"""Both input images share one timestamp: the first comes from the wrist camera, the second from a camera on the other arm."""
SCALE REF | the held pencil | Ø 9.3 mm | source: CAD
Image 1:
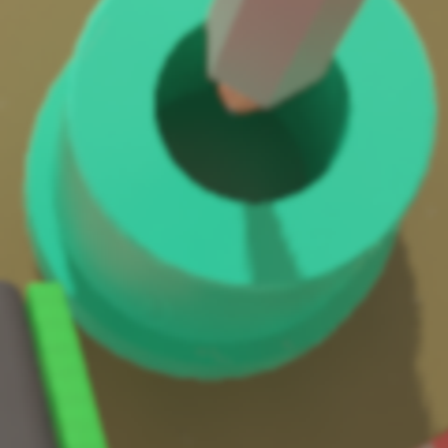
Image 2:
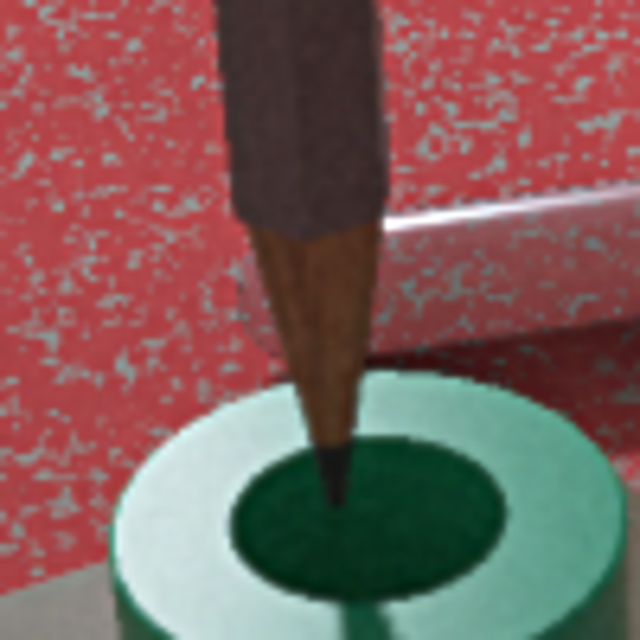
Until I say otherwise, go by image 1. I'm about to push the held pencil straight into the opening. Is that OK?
Yes. It's lined up and straight, so slide it straight in.
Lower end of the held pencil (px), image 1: x=233, y=107
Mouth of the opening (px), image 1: x=252, y=106
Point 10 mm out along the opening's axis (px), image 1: x=267, y=77
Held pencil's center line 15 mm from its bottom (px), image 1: x=255, y=62
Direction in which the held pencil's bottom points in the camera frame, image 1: [-0.01, 0.26, 0.97]
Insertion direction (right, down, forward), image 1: [-0.01, 0.26, 0.97]
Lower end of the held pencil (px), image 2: x=337, y=504
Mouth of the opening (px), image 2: x=367, y=517
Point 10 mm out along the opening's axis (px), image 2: x=356, y=371
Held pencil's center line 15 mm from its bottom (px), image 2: x=319, y=279
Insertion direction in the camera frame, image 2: [0.06, 0.84, 0.54]
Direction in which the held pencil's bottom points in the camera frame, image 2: [0.06, 0.84, 0.53]
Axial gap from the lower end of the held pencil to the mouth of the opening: 1.2 mm
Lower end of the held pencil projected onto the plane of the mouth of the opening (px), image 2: x=338, y=521
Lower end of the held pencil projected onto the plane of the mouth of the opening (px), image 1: x=232, y=110
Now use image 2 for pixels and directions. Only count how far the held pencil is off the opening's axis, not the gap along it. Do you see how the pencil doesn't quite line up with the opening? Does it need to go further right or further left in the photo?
It needs to go further right.
